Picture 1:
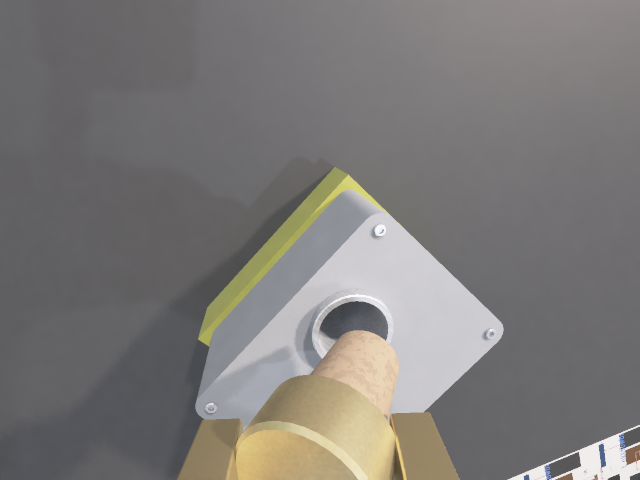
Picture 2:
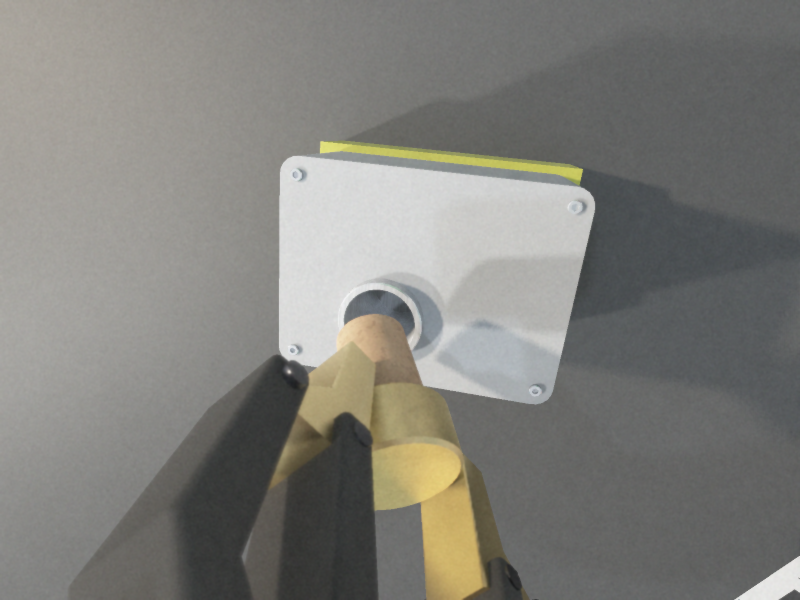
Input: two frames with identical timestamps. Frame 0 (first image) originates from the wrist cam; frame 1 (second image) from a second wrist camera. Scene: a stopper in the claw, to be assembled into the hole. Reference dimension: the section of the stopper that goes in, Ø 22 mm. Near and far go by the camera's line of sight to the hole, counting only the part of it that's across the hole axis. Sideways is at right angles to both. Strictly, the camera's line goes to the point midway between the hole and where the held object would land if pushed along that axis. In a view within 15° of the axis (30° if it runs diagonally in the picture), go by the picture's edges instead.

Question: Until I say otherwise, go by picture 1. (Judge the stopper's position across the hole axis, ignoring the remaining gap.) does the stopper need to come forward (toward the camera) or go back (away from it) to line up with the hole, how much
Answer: forward, 1 mm
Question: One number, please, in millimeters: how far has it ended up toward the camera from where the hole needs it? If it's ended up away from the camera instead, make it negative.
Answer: -1 mm
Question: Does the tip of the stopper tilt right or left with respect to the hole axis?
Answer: Right
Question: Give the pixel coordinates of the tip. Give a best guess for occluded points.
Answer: (365, 360)
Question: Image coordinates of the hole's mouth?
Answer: (353, 333)
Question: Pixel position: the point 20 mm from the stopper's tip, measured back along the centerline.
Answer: (341, 408)
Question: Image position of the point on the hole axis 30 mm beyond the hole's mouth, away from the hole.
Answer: (382, 398)
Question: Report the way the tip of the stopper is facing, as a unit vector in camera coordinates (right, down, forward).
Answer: [0.39, -0.30, 0.87]
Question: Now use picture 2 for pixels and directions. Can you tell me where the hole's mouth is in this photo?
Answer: (378, 324)
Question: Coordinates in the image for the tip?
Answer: (370, 338)
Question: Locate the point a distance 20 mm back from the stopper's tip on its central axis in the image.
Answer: (381, 395)
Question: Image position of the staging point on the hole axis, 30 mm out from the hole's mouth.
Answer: (353, 367)
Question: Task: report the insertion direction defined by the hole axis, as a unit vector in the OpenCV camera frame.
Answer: [0.18, -0.32, 0.93]
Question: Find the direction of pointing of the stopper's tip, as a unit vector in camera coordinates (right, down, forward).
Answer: [-0.18, -0.66, 0.72]
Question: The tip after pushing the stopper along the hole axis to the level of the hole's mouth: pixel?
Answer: (380, 322)
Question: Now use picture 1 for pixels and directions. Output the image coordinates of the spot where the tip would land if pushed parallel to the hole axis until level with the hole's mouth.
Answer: (354, 336)
